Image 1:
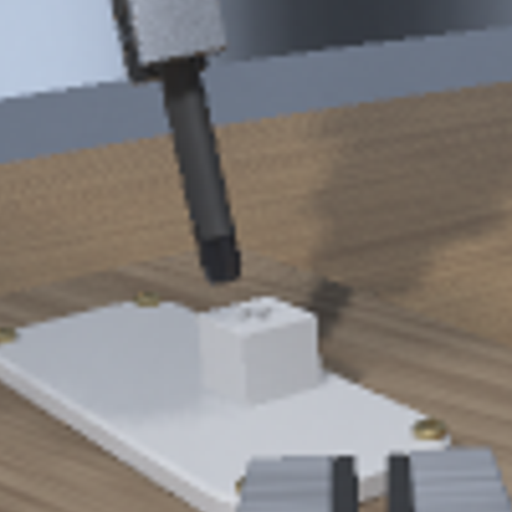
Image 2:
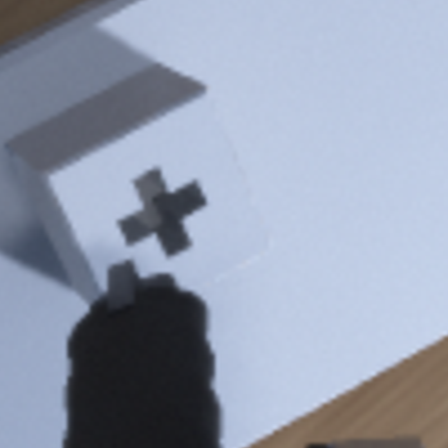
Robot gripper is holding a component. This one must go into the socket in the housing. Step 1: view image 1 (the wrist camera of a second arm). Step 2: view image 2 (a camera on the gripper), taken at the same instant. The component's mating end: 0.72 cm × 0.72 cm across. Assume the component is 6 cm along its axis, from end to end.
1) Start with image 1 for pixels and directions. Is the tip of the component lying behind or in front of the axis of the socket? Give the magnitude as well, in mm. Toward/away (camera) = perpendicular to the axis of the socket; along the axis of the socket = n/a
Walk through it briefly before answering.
Image 1: leading end at [225, 282], socket at [256, 314]
Image 2: leading end at [135, 289], socket at [162, 213]
Let g be the gap along the axis, d the offset away from image 1's camera, and s the offset to the right in image 1
s ≈ -5.1 mm
In image 1 it looks 6.0 mm out along the axis: 0.95 g + 0.3 d = 6.0
In image 2 it looks 1.9 mm out along the axis: 0.38 g - 0.78 d - 0.49 s = 1.9
Solving: g = 5.3 mm, d = 3.3 mm
Answer: behind, 3.3 mm

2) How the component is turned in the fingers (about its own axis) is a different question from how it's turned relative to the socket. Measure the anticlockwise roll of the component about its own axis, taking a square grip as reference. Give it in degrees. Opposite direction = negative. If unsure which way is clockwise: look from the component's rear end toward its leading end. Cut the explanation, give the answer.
19

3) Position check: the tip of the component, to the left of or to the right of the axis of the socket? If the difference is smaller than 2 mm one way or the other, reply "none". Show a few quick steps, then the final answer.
Leading end at [225, 282], socket at [256, 314]
Gap along the axis ≈ 5.2 mm
Pushed straight in, it lands at [227, 310]
Its miss has a component of 28.5 px to the left
Scale that way ≈ 5.55 px/mm
Offset = 28.5 / 5.55 = 5.1 mm
Answer: left

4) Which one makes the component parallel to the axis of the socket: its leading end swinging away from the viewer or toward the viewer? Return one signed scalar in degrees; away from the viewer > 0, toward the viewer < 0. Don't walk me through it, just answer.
15

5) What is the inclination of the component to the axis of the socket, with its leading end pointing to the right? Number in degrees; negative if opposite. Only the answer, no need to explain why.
8
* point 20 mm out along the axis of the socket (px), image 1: [249, 205]
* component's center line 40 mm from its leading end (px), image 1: [178, 67]
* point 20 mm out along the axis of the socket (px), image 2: [247, 276]
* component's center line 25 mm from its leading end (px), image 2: [141, 434]
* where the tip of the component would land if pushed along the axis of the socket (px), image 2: [117, 272]
